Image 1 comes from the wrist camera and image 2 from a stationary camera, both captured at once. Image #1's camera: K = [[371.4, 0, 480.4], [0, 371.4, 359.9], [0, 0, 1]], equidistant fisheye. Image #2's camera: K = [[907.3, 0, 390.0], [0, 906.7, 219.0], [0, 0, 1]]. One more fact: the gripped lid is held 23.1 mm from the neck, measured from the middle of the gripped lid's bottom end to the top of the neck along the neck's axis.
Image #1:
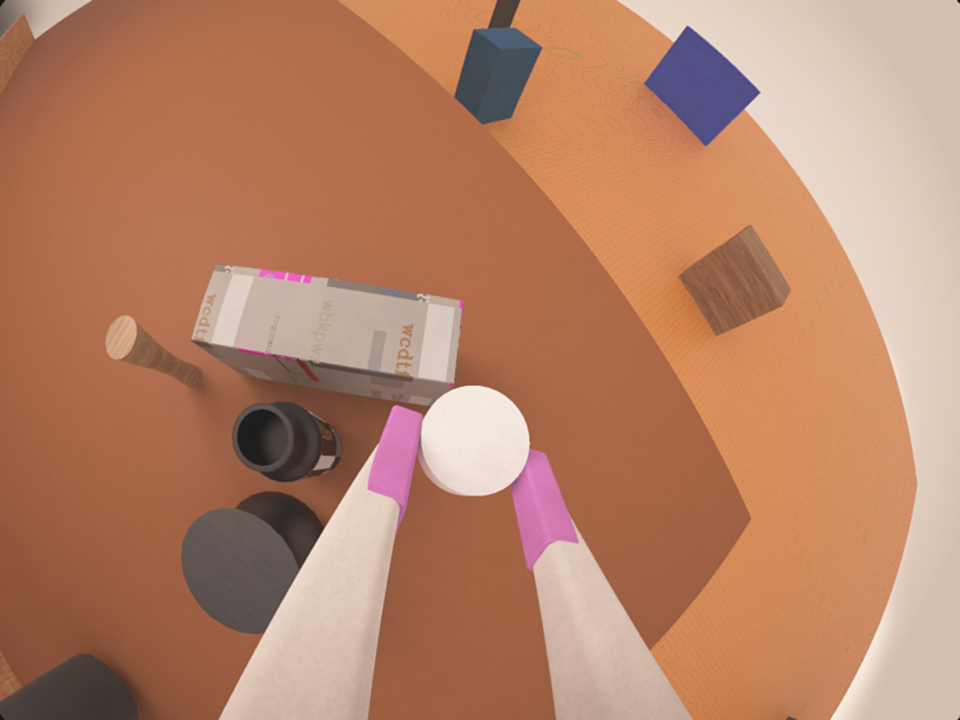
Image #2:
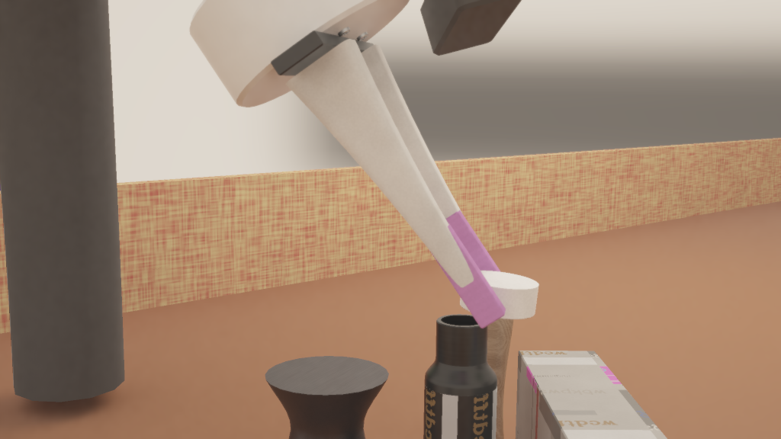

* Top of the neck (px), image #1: (261, 437)
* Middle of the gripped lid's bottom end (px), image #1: (466, 445)
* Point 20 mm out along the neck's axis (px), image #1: (241, 433)
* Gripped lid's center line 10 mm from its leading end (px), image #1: (475, 440)
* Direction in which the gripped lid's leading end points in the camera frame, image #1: [-0.27, 0.35, 0.90]
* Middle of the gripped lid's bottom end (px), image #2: (497, 308)
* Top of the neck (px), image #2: (462, 320)
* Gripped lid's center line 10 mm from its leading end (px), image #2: (500, 284)
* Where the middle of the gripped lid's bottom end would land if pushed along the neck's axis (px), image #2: (495, 364)
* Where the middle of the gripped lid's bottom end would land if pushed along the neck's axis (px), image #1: (453, 447)
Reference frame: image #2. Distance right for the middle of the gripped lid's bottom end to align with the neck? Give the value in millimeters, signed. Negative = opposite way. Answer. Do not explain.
-15.1
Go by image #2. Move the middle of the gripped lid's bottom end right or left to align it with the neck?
Left
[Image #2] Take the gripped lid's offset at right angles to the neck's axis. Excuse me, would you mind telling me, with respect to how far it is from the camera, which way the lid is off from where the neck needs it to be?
Too near the camera
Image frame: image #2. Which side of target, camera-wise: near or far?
Near.
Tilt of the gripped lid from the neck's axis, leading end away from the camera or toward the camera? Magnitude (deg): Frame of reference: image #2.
0°
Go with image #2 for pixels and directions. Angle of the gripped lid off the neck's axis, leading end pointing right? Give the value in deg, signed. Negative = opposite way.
-5
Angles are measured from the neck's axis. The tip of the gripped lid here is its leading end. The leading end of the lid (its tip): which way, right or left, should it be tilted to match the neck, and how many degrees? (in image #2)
Right, 5°
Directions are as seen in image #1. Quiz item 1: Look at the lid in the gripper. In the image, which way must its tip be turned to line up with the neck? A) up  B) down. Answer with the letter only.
A
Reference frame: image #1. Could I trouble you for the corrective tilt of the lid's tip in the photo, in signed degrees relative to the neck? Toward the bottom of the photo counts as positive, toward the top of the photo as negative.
-5°
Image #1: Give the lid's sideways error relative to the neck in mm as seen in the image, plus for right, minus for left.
+69.6 mm
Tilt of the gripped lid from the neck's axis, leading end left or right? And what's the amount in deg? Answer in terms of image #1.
Left, 1°
